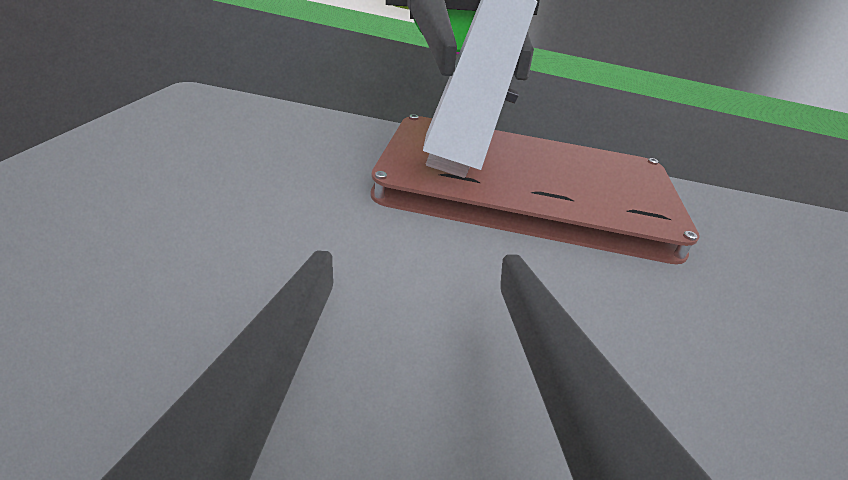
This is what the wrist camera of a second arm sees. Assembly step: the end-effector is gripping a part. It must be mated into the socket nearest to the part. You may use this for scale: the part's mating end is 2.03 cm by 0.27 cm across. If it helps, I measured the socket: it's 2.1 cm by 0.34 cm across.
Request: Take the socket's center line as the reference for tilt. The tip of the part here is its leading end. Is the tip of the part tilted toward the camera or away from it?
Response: toward
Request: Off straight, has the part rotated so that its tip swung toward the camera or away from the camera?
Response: Toward the camera
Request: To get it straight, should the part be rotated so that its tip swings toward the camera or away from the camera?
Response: Away from the camera
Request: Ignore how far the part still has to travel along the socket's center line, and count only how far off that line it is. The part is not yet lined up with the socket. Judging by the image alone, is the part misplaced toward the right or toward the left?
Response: Toward the left
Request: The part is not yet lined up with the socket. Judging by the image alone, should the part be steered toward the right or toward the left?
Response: Toward the right
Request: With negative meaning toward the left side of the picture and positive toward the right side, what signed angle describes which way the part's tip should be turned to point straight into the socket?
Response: +10°
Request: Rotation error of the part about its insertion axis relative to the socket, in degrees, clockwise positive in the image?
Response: -5
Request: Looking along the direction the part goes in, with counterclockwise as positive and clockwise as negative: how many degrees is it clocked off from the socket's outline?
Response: 5°
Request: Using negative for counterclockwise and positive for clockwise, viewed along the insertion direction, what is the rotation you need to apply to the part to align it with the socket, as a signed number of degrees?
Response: +5°
